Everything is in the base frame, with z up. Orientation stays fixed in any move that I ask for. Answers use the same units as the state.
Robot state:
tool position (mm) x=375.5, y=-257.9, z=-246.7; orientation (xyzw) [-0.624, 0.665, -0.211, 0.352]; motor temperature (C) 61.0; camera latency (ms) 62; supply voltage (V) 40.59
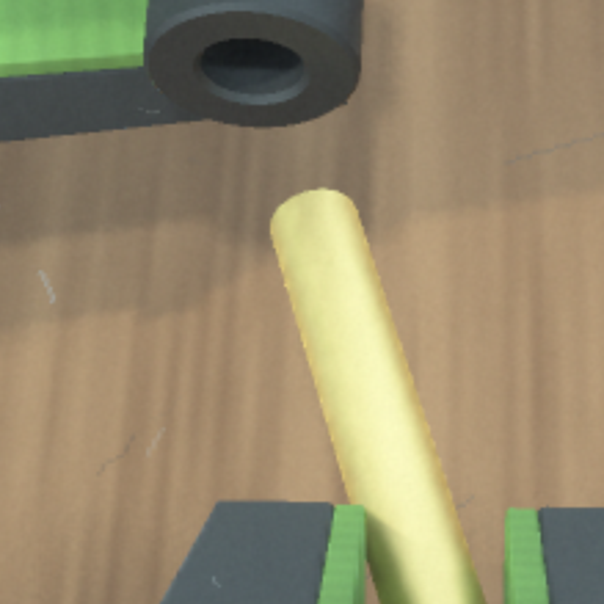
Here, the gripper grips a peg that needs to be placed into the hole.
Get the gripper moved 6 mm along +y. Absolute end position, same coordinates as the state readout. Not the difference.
x=375.5, y=-251.9, z=-246.7
